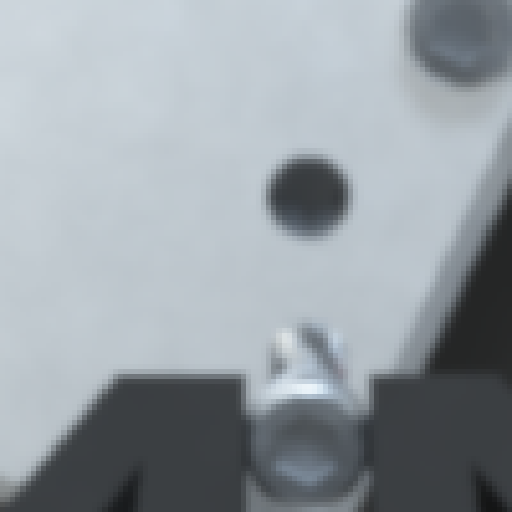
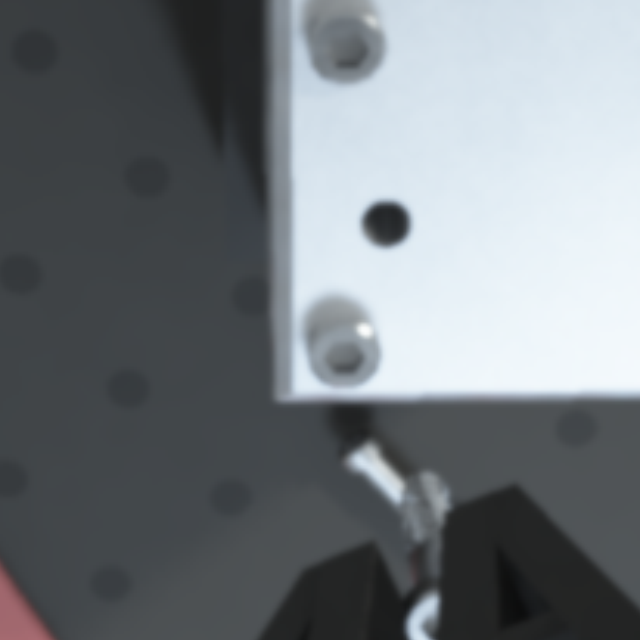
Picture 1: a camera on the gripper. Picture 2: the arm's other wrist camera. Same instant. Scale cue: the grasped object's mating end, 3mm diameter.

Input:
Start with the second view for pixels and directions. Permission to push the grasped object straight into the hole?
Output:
Yes. It's lined up and straight, so push it straight in.
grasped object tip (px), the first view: [308, 357]
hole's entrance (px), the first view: [308, 197]
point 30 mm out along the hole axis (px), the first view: [308, 302]
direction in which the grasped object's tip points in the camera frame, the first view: [0.00, -0.22, 0.98]
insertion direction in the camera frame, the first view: [0.00, -0.21, 0.98]
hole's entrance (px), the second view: [386, 224]
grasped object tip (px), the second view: [423, 492]
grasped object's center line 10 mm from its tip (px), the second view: [434, 569]
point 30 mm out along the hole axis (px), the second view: [410, 399]
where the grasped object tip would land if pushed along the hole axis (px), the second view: [386, 225]
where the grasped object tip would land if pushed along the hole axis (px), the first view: [308, 195]
